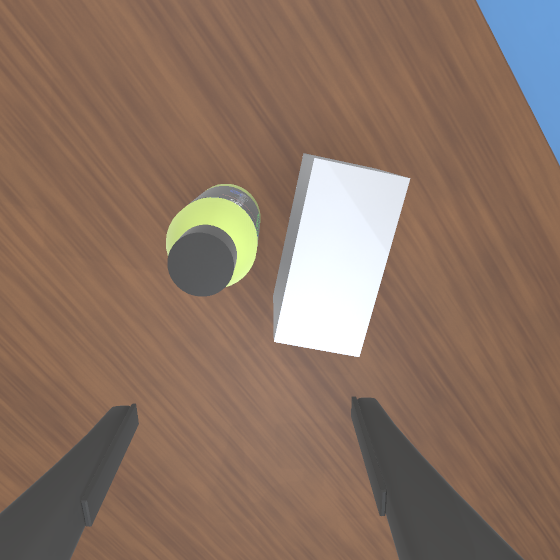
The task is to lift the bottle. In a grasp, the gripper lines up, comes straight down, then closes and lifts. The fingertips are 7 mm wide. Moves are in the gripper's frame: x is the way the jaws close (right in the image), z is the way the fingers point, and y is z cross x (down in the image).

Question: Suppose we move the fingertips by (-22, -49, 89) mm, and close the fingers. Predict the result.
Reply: The fingers miss it, and close on air.

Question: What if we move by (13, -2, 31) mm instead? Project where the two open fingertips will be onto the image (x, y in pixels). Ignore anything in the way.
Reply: (197, 357) and (372, 351)
